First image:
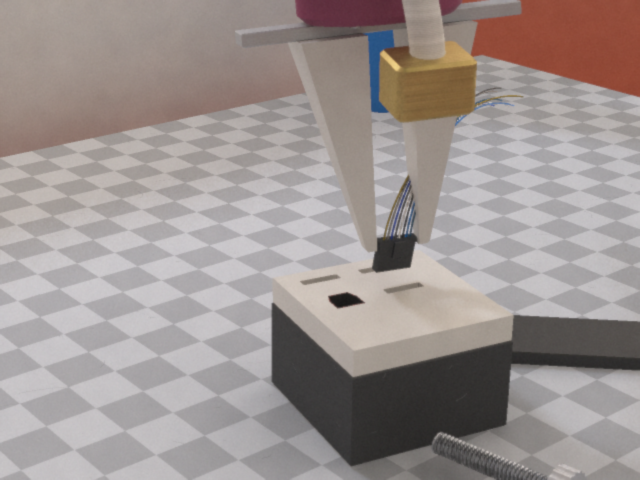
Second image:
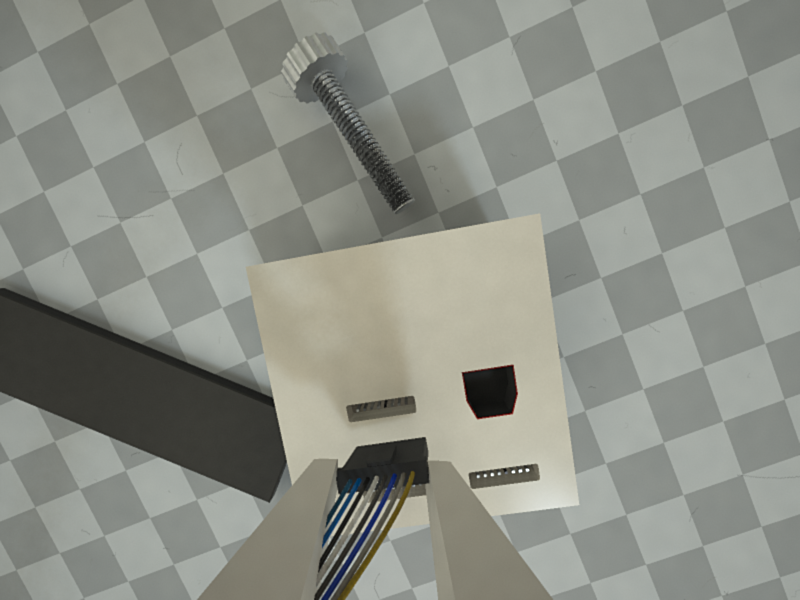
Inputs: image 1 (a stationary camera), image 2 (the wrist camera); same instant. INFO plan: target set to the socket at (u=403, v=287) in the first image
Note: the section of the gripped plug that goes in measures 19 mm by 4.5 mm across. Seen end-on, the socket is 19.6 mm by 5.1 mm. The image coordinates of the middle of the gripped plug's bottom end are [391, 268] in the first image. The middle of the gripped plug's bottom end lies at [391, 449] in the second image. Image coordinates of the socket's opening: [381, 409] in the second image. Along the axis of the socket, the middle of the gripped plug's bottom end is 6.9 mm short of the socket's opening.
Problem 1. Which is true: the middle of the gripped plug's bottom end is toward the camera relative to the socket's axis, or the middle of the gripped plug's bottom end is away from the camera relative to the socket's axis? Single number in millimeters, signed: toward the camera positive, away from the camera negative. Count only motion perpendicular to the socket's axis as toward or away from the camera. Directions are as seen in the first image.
-6.5
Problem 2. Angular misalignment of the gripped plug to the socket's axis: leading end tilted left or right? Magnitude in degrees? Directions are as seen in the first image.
left, 7 deg
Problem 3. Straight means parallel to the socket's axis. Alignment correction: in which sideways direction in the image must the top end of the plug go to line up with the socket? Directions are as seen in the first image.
Left
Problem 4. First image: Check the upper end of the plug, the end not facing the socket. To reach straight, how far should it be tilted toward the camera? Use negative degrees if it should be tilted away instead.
-6°
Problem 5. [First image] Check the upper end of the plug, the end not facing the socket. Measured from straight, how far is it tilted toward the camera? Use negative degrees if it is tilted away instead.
6°
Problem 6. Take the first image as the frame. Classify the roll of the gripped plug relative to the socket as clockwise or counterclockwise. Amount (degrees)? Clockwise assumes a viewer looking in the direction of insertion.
counterclockwise, 1 deg
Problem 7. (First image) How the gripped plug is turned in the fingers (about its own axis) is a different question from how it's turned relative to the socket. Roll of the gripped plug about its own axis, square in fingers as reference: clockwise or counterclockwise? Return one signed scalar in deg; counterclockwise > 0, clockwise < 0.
12
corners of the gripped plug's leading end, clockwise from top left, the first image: [371, 268], [406, 263], [410, 268], [375, 273]
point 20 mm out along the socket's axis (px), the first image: [405, 248]
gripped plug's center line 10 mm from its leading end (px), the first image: [394, 249]
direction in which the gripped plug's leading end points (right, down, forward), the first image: [-0.13, 0.86, 0.48]
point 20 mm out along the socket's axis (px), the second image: [373, 444]
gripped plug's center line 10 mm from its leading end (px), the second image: [385, 465]
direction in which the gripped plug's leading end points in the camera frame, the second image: [0.13, 0.05, 0.99]
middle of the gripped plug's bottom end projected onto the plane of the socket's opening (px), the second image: [393, 437]
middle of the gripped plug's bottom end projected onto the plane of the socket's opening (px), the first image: [390, 281]
